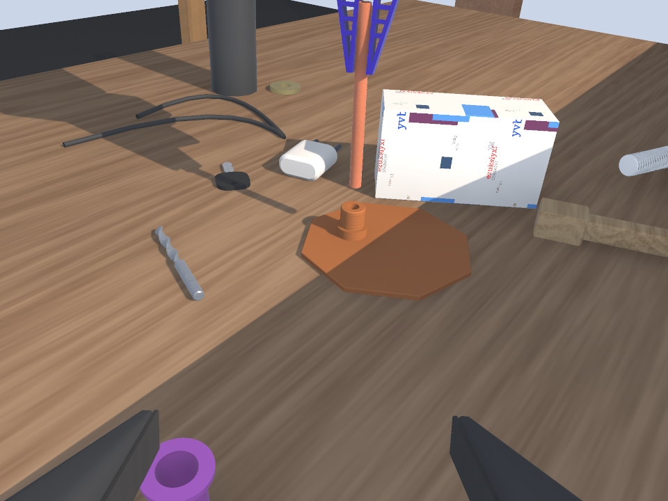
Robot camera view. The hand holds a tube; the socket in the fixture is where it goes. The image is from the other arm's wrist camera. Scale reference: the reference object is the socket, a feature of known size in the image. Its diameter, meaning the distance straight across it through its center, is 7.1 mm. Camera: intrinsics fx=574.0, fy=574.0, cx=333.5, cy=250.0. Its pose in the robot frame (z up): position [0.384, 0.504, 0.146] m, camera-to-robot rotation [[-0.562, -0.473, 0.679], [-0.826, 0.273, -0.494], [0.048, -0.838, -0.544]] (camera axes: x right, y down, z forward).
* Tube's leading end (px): x=355, y=185
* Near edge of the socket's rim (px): x=353, y=209
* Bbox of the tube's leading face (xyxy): [349, 183, 361, 188]
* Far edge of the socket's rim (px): x=353, y=203
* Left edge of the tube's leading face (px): x=349, y=185
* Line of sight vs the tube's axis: 64°
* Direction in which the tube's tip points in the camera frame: [-0.03, 0.84, 0.54]
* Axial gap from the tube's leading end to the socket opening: 12.7 mm
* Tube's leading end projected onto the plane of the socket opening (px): x=353, y=205
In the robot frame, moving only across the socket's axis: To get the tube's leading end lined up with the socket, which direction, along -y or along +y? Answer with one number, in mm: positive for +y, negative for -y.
1.0
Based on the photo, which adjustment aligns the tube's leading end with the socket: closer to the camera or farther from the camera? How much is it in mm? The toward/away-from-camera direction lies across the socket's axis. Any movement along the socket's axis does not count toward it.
Closer, 1.4 mm
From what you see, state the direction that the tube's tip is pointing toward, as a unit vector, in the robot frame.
[-0.01, -0.02, -1.00]
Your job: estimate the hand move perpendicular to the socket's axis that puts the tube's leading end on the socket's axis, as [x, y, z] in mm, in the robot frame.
[-1.0, 1.0, 0.0]
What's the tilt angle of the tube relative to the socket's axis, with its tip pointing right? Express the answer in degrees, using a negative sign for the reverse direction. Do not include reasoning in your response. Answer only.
1
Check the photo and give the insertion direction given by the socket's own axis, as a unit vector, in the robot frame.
[0.00, 0.00, -1.00]
